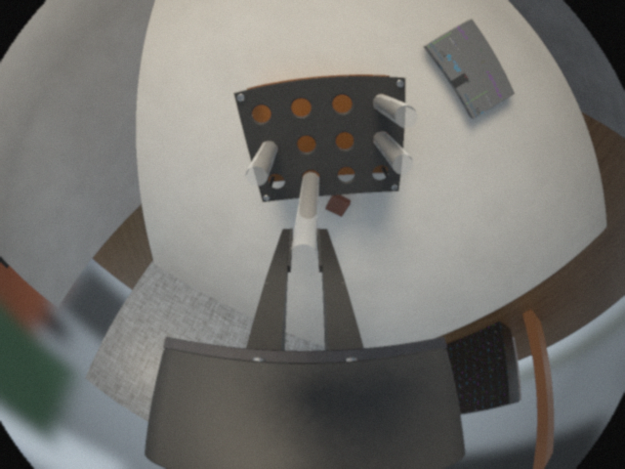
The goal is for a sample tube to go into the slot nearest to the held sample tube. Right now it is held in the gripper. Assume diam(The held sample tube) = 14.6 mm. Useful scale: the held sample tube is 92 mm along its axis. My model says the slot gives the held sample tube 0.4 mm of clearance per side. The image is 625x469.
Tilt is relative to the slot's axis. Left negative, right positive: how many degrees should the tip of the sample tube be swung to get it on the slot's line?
-2.5°
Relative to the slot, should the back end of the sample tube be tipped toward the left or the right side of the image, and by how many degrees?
Toward the right side, 2.5 degrees
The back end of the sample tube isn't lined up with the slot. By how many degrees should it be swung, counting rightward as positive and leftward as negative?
+2.5°
